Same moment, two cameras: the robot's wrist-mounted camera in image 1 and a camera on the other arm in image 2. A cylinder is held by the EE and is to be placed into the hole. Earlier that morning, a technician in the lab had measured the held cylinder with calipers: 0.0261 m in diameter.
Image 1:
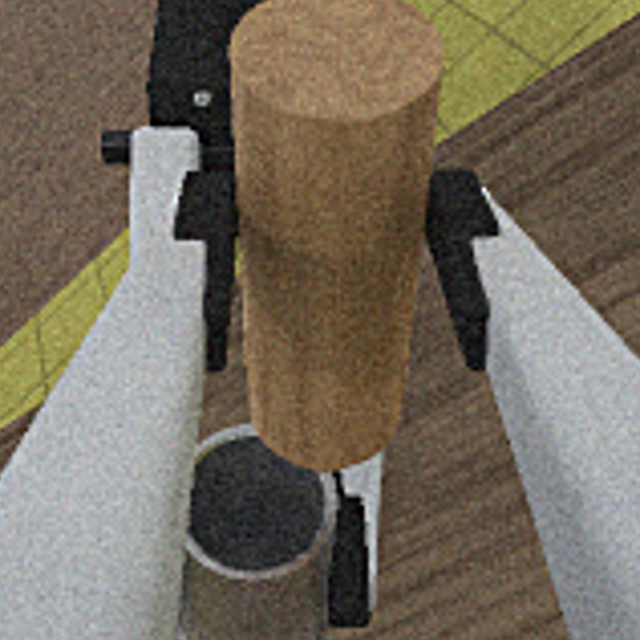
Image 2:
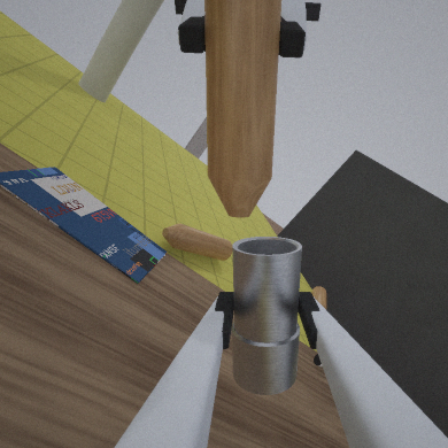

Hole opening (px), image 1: (254, 497)
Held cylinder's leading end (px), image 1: (323, 449)
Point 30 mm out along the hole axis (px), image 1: (255, 405)
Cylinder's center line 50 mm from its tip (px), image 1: (329, 267)
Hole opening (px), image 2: (267, 245)
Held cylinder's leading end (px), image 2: (239, 215)
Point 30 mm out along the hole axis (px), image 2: (268, 174)
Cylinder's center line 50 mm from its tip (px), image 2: (241, 79)
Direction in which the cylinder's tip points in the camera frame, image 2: [-0.04, 0.93, 0.36]
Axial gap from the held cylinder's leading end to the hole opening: 13.6 mm
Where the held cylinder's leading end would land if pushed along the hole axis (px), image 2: (239, 246)
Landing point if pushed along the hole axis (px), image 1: (319, 488)
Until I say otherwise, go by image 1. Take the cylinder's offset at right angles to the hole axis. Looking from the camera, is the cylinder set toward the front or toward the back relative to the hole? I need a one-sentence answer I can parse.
It is set toward the back.
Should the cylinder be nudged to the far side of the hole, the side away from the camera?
No
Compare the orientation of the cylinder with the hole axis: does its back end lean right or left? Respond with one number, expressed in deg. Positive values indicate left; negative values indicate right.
2
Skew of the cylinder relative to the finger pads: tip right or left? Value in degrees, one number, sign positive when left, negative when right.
0
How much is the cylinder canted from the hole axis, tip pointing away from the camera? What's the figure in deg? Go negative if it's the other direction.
1
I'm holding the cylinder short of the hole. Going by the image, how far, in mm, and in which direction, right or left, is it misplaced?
12.1 mm, right
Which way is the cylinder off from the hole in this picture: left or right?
right
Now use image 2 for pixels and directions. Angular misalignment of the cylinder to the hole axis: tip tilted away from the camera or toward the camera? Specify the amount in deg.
Toward, 1°
